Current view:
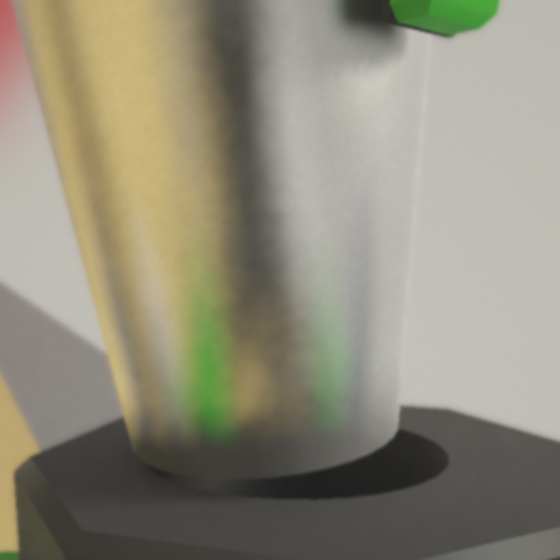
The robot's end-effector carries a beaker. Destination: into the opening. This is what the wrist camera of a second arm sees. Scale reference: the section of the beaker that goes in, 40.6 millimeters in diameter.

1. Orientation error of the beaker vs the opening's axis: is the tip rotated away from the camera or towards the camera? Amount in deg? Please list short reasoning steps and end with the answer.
If it were straight, the beaker would be seen about 76° from end-on
It's seen about 72° from end-on
Its tail end leans 76 - 72 = 4° towards the camera, so its tip points away from the camera
Answer: 4 degrees away
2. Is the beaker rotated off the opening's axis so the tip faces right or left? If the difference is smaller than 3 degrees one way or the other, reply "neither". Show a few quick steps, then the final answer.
Tip at (266, 428)
50 mm back along its center line: (235, 80)
If it were straight, that would be at (268, 84)
The difference has a component of 31.9 px left
At about 7.23 px/mm, that's 31.9 / 7.23 = 4.4 mm
Its tail end leans asin(4.4 / 50) = 5° that way, so its tip points right
Answer: Right
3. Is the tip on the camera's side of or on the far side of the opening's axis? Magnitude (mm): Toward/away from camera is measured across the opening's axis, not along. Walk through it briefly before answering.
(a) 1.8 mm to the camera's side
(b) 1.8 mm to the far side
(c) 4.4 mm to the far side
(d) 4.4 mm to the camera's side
Tip at (266, 428), opening at (295, 449)
Gap along the axis ≈ 4.6 mm
Pushed straight in, it lands at (265, 456)
Its miss has a component of 7.5 px towards the camera
Scale that way ≈ 1.71 px/mm
Offset = 7.5 / 1.71 = 4.4 mm
Answer: d
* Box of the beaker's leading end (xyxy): [133, 392, 396, 478]
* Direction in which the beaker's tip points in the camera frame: [0.07, 0.96, 0.28]
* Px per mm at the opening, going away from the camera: 1.6
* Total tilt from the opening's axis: 7 degrees
